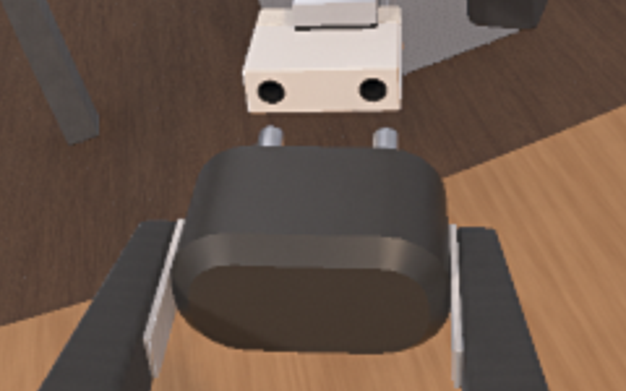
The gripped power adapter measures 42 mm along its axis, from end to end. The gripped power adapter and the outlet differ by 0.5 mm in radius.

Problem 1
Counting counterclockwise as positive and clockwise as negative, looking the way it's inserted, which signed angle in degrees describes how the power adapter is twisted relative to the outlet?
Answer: -2.3°
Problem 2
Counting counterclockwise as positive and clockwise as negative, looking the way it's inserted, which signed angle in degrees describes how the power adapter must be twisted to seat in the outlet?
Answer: 2.3°
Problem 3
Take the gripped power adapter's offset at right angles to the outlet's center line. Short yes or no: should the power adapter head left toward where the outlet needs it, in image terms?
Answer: Yes
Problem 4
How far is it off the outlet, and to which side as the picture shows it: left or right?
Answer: 2.4 mm to the right
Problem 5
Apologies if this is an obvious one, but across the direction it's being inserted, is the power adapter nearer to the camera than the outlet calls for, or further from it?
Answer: nearer
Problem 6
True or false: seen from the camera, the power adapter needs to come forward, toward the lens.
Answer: False
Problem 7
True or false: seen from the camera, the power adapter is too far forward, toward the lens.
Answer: True
